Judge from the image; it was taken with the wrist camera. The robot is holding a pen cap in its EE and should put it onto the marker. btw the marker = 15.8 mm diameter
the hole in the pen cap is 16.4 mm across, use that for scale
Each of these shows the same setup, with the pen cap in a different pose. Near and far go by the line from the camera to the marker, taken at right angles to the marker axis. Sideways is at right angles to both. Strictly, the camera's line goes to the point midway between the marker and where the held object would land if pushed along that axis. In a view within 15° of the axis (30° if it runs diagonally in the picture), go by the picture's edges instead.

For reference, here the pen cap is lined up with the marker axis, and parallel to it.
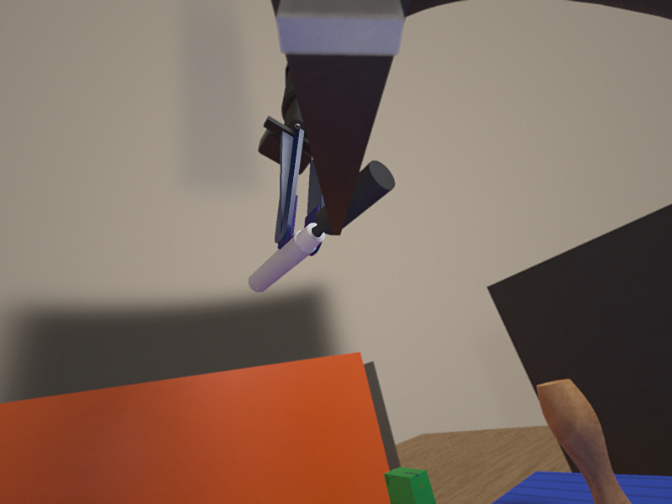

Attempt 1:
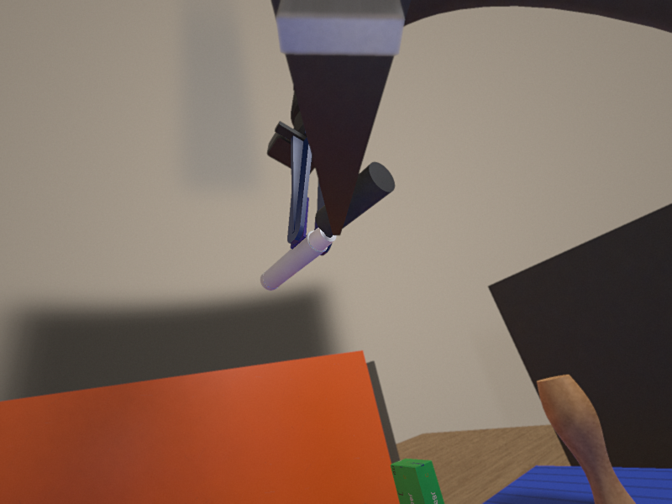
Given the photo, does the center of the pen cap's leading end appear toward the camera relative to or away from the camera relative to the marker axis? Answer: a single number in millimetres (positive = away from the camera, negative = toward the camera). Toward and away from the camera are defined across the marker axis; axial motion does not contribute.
-11.6

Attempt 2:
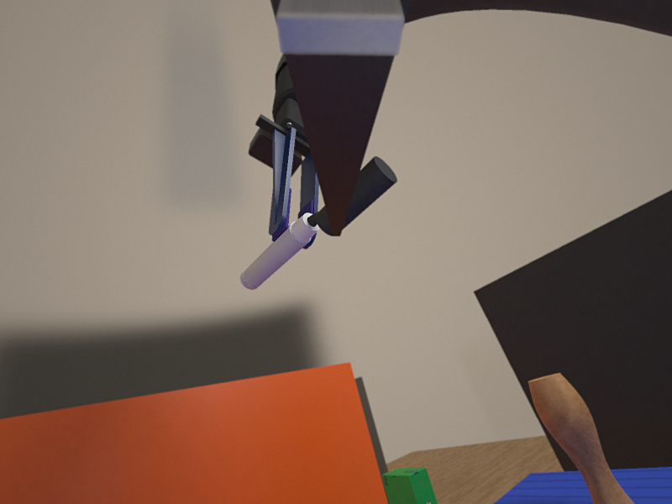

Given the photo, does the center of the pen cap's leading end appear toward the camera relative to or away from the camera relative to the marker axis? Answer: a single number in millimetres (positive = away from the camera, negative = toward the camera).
-5.5

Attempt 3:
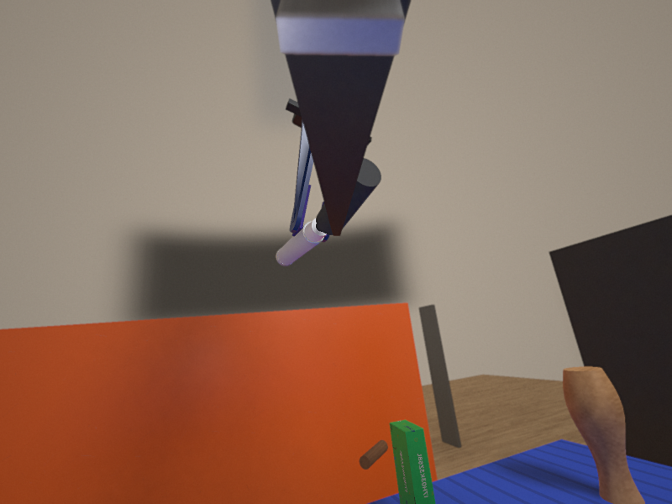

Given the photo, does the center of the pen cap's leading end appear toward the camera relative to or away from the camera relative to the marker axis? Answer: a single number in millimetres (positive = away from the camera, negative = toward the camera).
-7.5

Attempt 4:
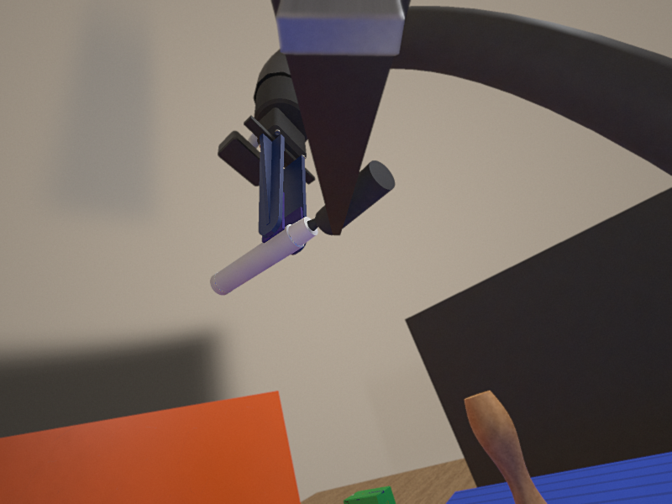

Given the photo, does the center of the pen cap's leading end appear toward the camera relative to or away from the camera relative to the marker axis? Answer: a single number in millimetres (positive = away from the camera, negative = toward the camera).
-2.8

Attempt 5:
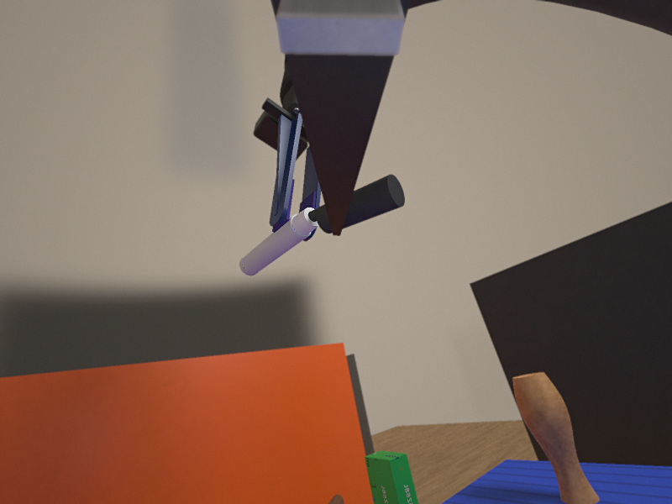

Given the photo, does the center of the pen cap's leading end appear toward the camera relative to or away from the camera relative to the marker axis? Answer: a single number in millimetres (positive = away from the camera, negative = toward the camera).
-5.0

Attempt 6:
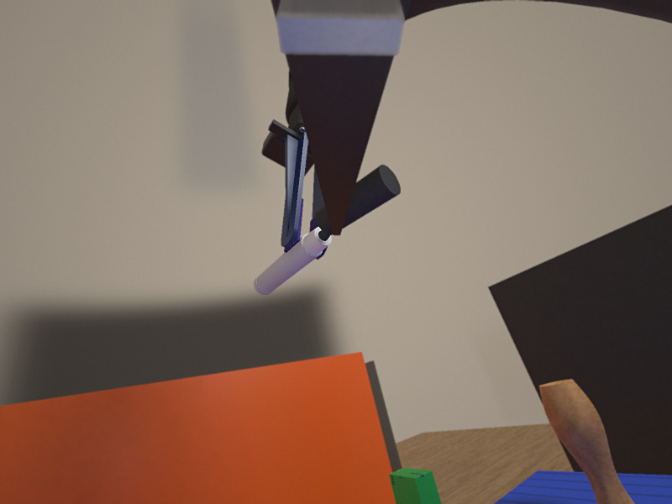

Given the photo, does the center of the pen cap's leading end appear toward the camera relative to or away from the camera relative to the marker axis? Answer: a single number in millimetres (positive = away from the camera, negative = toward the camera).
-2.7

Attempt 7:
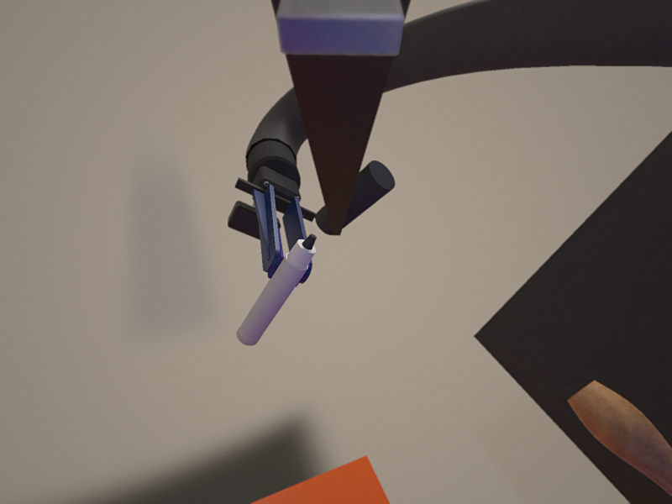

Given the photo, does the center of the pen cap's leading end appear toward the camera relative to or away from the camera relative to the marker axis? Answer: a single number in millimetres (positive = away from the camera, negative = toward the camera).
1.0
